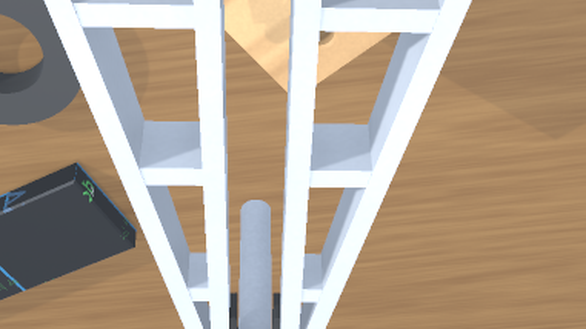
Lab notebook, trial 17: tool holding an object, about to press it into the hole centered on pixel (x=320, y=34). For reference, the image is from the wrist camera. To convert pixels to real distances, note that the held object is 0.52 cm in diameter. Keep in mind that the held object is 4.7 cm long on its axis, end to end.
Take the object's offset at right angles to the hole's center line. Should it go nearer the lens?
Yes
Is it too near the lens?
No
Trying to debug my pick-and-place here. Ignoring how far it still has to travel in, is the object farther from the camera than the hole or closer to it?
Farther
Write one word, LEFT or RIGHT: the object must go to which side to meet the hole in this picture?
RIGHT
